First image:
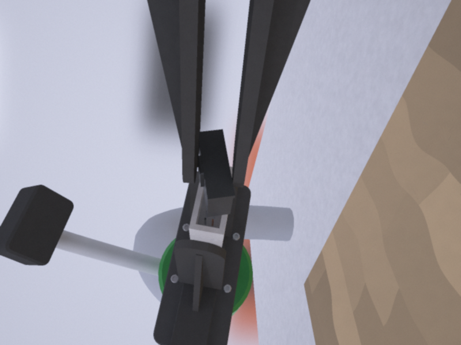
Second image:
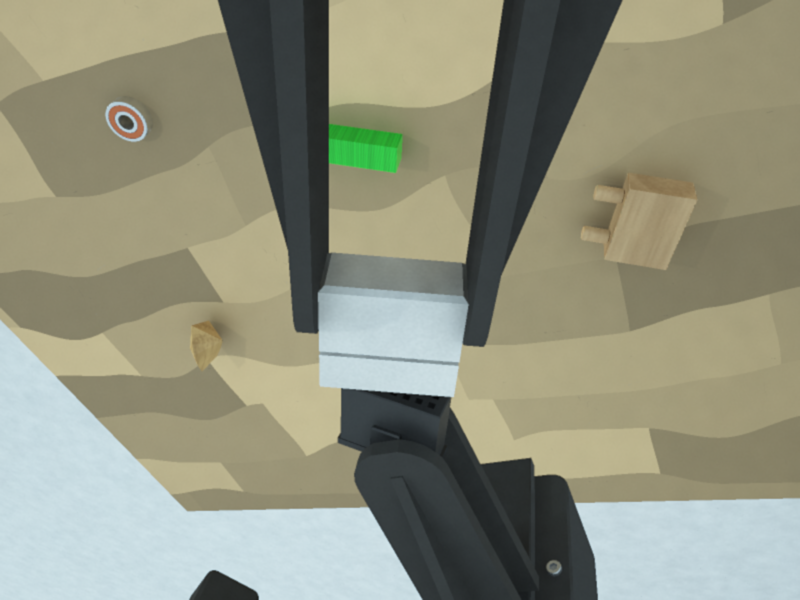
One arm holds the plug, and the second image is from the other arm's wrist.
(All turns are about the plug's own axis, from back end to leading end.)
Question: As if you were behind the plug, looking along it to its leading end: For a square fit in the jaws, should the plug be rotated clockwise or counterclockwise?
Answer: Clockwise
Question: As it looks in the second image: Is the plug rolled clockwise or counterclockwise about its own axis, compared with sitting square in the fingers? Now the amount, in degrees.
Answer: Clockwise, 13°
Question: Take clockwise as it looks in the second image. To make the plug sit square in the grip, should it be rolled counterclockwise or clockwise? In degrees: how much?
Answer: Counterclockwise, 13°
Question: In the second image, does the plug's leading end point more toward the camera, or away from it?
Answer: Toward
